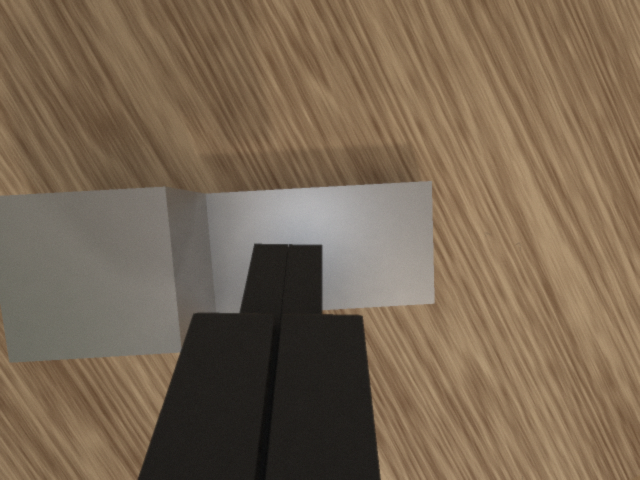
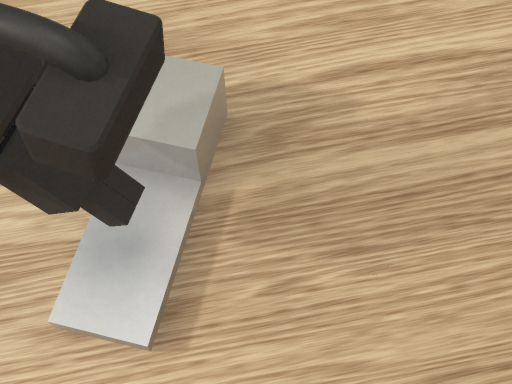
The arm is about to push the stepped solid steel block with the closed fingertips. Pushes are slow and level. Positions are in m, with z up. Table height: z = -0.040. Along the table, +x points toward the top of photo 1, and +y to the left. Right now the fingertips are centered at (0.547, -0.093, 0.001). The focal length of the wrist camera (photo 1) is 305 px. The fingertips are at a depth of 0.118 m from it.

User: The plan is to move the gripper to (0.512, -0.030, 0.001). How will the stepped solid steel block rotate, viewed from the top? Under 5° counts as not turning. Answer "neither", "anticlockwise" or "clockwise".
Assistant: clockwise

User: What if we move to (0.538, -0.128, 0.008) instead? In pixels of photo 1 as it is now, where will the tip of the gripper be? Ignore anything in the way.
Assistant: (382, 286)

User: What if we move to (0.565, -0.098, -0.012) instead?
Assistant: (303, 213)
